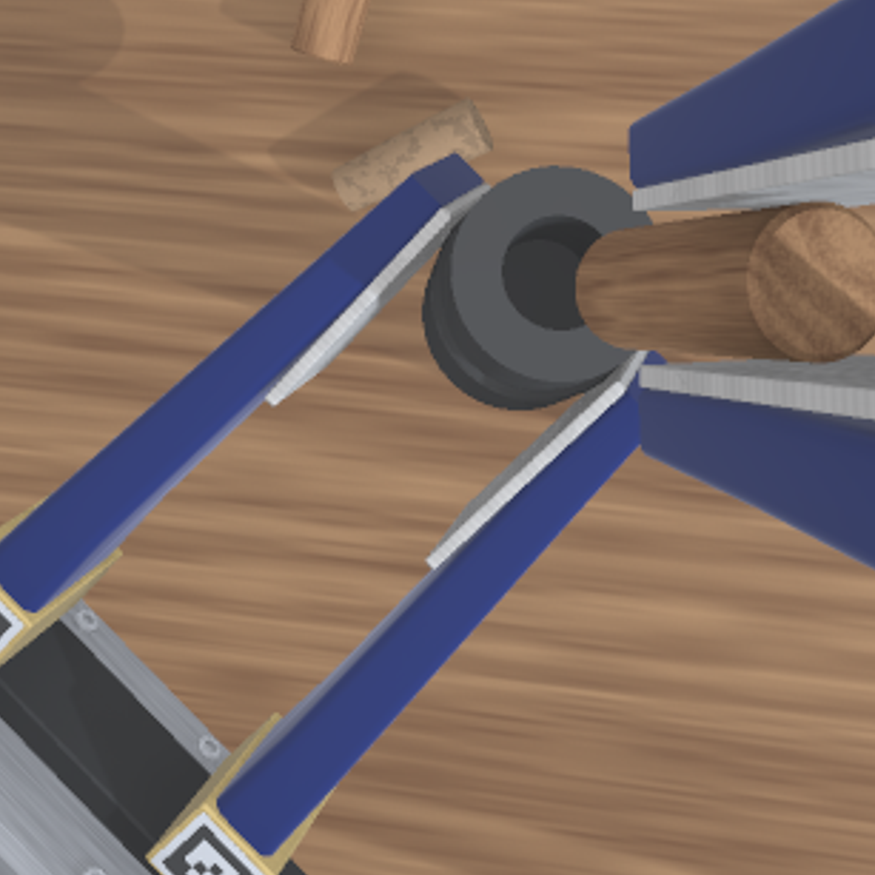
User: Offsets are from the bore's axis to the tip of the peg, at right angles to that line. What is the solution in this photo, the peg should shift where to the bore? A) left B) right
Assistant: A
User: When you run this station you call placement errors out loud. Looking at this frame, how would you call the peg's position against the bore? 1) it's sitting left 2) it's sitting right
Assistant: 2
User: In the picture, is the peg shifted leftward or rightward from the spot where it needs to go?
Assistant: It's shifted rightward.
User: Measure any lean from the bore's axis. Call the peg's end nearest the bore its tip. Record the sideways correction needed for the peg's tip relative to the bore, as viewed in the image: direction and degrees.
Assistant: Right, 11°
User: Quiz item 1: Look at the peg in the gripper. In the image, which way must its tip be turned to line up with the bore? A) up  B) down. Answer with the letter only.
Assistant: B
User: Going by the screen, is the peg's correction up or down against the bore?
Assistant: The correction is up on the screen.
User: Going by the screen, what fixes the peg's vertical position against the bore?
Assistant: Bring it higher
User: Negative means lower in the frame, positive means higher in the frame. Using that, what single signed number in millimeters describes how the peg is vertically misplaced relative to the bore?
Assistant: -6 mm
